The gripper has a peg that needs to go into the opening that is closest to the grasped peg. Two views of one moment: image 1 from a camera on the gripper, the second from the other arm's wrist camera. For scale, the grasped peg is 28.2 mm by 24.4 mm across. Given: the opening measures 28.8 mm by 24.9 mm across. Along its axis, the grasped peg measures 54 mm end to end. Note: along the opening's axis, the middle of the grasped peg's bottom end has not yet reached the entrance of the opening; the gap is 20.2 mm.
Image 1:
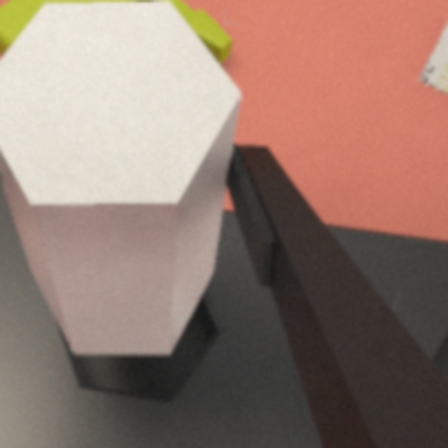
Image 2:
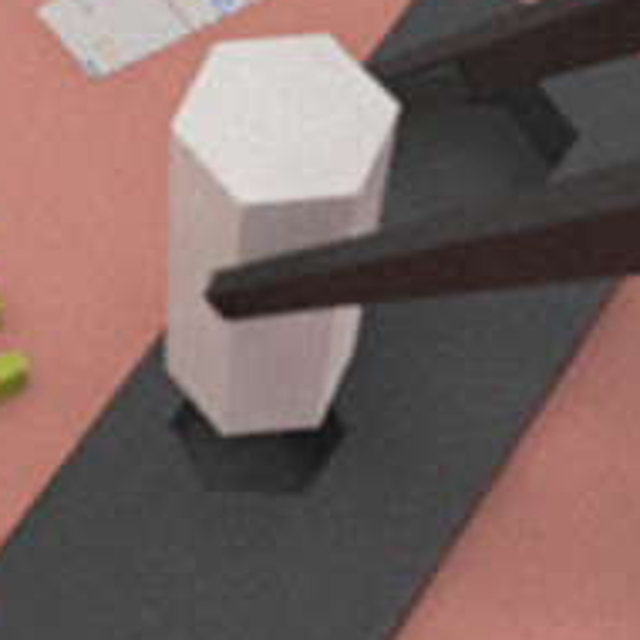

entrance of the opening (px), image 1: [136, 315]
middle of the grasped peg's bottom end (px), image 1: [122, 273]
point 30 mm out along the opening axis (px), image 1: [137, 253]
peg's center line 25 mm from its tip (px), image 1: [116, 208]
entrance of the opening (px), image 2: [258, 421]
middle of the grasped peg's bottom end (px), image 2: [259, 359]
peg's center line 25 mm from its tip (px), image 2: [270, 259]
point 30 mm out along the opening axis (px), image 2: [272, 310]
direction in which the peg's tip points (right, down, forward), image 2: [-0.01, 0.37, 0.93]
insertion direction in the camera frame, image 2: [-0.02, 0.39, 0.92]
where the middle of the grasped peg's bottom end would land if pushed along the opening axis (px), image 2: [250, 431]
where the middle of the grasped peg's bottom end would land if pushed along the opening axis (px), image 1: [123, 312]

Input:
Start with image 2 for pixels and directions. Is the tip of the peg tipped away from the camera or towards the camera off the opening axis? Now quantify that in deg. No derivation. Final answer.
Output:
1° away

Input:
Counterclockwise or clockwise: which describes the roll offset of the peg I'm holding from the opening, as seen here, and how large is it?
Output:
Counterclockwise, 9°.

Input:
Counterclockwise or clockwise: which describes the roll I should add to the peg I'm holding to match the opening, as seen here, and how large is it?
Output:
Clockwise, 9°.

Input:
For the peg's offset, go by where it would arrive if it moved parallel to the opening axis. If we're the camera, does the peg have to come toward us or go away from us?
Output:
away from us
